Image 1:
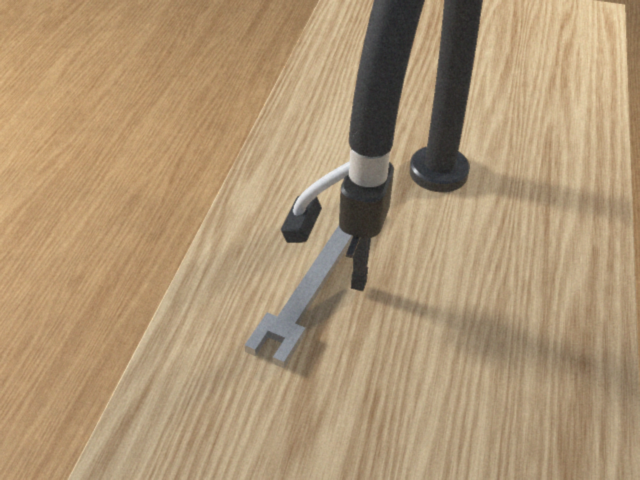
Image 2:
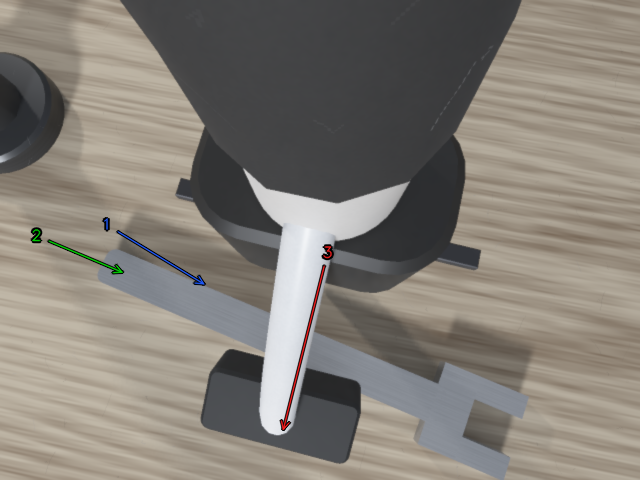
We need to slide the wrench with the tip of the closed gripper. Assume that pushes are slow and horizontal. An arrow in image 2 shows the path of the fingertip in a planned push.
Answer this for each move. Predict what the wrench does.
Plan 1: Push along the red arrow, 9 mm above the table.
It slides, and turns counterclockwise by about 30° (seen from above).
